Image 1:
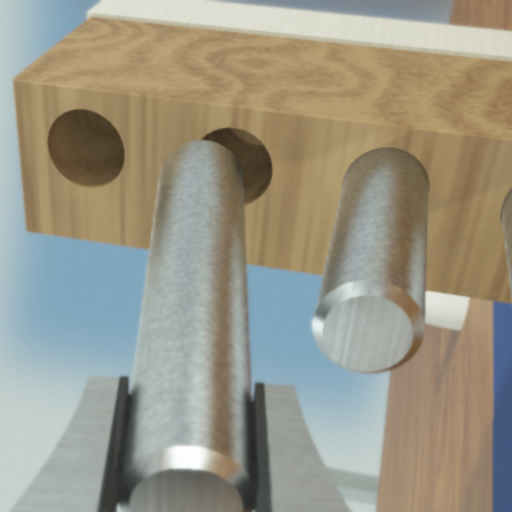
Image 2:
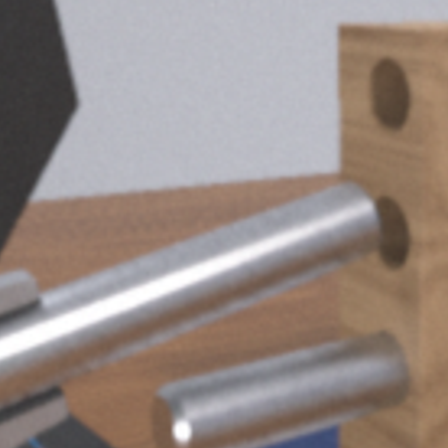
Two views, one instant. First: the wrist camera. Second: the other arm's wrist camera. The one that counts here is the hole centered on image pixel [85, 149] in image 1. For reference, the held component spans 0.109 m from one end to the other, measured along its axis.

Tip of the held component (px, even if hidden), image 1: [201, 177]
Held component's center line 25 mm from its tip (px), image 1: [198, 227]
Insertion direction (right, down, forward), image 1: [0.23, -0.61, 0.76]
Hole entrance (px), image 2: [388, 95]
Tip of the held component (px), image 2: [365, 216]
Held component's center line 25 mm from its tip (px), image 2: [283, 247]
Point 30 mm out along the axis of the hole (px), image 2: [291, 103]
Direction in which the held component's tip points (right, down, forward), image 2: [0.80, -0.24, 0.55]
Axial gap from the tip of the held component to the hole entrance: 7.8 mm
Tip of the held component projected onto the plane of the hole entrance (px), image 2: [388, 212]
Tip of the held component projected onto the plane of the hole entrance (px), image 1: [207, 165]

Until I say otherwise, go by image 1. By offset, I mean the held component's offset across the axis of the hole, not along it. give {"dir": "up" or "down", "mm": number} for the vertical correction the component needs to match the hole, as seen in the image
{"dir": "up", "mm": 1.1}

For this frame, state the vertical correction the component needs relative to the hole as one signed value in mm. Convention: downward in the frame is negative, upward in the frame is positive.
+1.1 mm

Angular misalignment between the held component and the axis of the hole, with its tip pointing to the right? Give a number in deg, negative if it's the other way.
-11

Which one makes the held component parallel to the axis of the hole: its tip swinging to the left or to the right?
Right

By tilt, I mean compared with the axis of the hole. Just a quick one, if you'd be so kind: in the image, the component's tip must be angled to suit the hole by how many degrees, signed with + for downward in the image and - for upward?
+2°

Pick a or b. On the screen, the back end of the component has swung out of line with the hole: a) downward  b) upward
a
